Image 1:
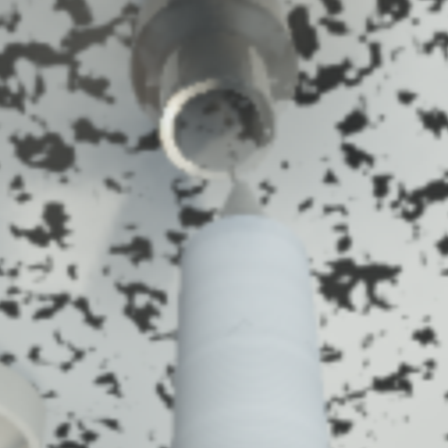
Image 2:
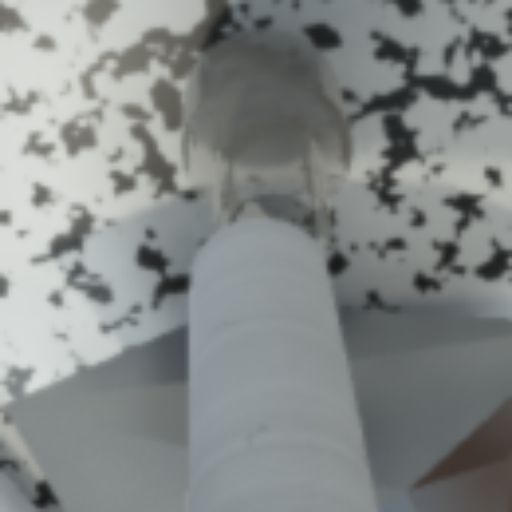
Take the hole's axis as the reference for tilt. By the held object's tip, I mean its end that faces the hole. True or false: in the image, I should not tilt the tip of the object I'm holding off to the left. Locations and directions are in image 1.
False
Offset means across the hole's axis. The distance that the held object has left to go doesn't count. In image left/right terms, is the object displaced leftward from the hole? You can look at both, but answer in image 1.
No
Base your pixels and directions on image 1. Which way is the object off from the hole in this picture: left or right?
right
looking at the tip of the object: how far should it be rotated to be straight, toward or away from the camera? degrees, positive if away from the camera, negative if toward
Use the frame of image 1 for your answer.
+5°
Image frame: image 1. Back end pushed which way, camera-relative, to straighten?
Toward the camera.
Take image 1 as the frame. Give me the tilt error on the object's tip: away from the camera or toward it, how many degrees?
Toward the camera, 5°
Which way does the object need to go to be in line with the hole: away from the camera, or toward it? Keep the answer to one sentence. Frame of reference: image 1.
It needs to go toward the camera.
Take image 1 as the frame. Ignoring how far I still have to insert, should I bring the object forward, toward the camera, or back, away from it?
I should bring it forward.
